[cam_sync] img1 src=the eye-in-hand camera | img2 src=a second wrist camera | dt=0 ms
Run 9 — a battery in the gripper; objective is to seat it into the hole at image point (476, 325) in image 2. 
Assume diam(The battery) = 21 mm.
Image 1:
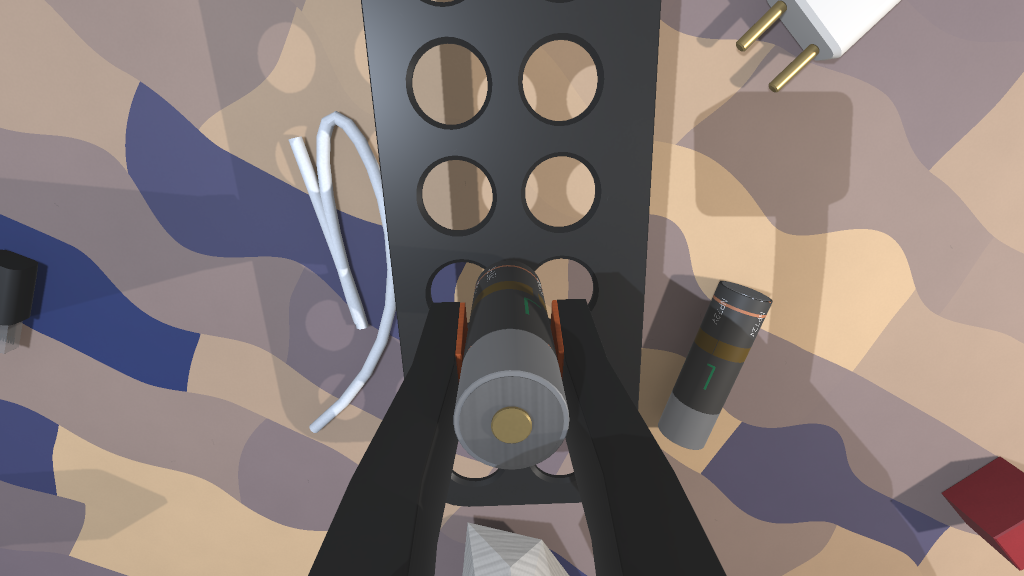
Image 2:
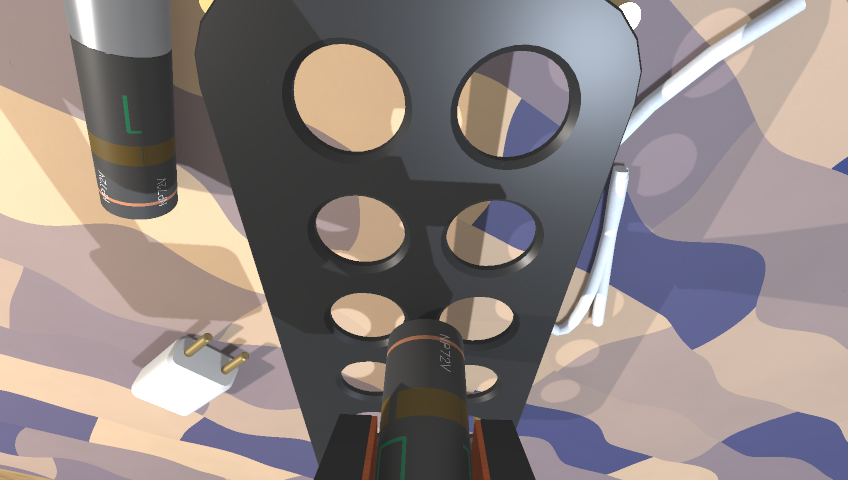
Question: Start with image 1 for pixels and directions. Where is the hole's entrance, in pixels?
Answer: (463, 295)
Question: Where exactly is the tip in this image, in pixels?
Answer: (508, 292)
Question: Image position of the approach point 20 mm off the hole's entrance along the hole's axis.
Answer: (457, 319)
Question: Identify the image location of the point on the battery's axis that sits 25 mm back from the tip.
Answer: (509, 323)
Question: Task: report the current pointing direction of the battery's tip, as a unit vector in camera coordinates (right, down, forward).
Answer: [-0.01, -0.33, 0.94]
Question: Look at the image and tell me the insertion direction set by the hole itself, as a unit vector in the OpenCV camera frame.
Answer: [-0.01, -0.32, 0.95]
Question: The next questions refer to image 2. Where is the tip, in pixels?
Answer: (425, 342)
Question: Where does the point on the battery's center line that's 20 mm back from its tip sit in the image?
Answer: (424, 409)
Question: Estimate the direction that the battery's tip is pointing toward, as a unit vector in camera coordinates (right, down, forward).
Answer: [0.02, -0.63, 0.78]
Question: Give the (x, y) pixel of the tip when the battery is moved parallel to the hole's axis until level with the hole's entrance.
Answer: (425, 329)
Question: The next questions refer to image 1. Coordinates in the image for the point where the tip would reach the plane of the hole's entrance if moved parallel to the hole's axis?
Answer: (508, 287)
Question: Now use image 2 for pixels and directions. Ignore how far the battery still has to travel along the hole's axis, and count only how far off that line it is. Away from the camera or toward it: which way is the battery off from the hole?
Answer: away
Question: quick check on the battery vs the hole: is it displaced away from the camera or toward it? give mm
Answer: away from the camera, 0.7 mm
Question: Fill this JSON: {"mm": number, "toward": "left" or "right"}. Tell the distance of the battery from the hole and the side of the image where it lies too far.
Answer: {"mm": 14.7, "toward": "left"}
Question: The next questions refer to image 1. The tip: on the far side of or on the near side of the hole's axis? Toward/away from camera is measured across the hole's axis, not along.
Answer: near side
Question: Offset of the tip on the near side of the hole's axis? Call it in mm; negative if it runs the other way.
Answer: 4.3
